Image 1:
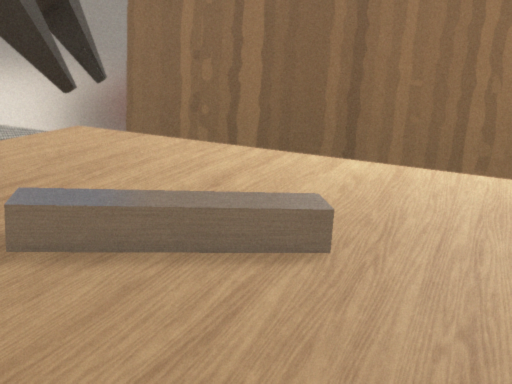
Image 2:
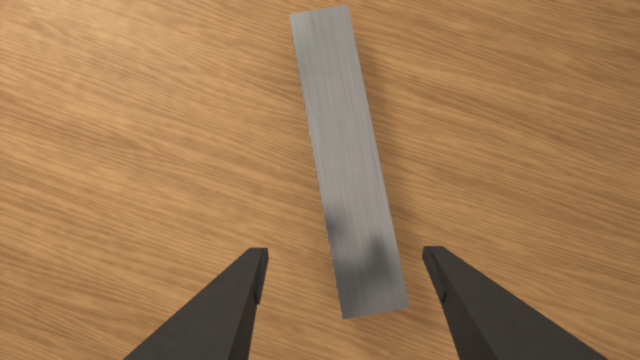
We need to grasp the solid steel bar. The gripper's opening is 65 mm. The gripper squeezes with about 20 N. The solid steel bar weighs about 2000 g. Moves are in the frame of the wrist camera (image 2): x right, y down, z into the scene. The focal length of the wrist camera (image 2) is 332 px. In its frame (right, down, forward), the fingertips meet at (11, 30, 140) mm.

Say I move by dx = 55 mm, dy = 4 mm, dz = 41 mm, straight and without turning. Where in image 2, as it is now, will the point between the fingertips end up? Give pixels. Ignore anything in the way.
(440, 242)

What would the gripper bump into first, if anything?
Nothing
